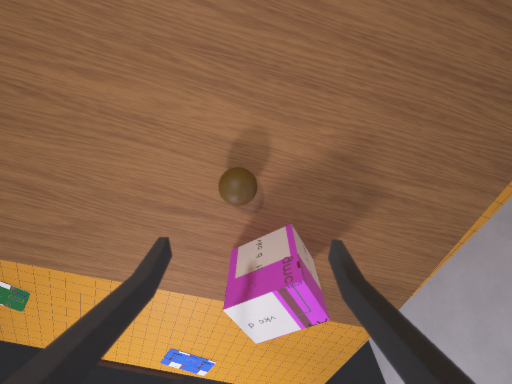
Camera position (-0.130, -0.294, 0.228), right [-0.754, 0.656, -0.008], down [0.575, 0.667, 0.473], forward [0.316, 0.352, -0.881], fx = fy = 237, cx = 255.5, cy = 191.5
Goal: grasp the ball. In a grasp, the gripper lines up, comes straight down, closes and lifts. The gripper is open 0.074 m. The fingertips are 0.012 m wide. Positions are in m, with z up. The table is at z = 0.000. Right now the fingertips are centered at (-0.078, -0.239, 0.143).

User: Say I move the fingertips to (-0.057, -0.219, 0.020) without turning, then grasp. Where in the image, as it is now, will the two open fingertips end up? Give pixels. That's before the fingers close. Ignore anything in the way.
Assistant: (214, 184) and (289, 185)

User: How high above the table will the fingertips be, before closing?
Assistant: 0.020 m

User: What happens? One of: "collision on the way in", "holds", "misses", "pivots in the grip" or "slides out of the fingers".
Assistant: holds
